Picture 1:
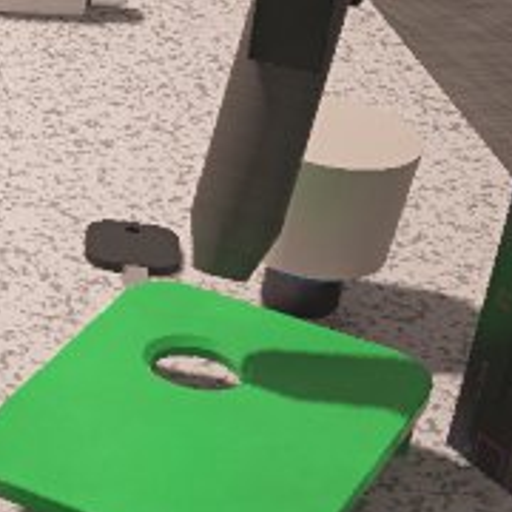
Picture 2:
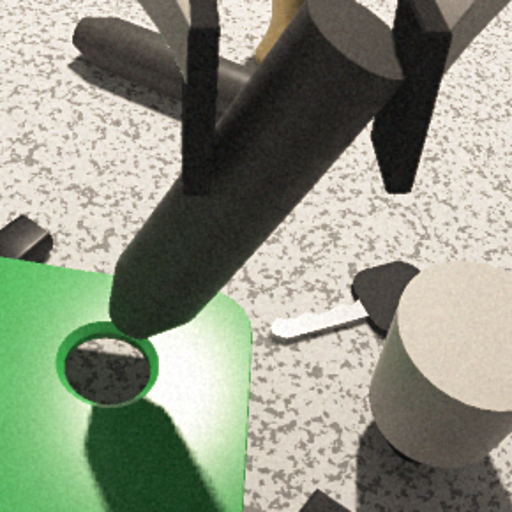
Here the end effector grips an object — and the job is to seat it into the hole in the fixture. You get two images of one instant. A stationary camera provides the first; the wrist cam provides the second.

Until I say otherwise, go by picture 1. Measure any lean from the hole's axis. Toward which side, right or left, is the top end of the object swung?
right

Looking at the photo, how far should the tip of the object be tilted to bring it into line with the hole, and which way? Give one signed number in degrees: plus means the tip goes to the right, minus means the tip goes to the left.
5°

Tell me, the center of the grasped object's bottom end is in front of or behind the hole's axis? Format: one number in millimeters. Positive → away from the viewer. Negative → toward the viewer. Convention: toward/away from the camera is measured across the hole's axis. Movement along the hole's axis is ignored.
5

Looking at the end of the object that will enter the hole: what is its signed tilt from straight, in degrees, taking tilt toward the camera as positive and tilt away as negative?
20°

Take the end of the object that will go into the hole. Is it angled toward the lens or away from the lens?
Toward the lens
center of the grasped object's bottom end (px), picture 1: [219, 274]
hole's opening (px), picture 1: [197, 361]
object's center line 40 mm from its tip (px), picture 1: [272, 96]
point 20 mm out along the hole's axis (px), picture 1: [213, 282]
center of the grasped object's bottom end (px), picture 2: [134, 315]
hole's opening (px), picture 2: [108, 363]
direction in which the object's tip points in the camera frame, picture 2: [-0.44, 0.66, 0.60]
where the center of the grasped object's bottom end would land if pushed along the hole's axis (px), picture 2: [127, 364]
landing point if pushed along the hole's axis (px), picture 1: [204, 353]
